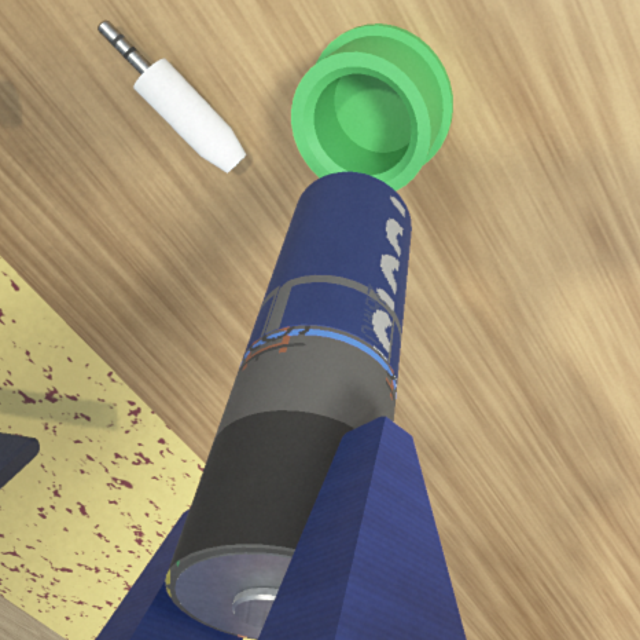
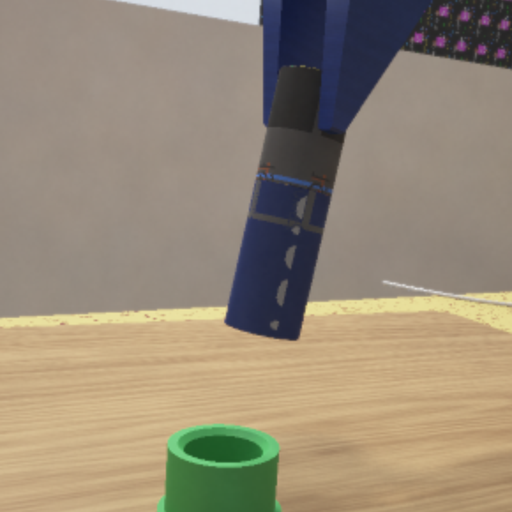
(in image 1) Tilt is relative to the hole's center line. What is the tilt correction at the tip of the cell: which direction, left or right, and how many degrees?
Right, 7°
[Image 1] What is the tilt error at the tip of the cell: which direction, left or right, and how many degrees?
Left, 7°
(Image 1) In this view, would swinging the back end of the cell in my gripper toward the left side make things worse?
No
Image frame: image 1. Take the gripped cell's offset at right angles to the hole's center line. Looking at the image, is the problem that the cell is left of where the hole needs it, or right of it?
It's right of it.
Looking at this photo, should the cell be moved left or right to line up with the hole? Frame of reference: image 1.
It should be moved left.
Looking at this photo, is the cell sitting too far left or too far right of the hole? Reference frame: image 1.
It's sitting too far right.
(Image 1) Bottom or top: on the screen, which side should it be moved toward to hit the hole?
top
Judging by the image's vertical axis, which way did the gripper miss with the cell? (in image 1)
Down
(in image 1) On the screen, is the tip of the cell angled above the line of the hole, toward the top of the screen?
Yes
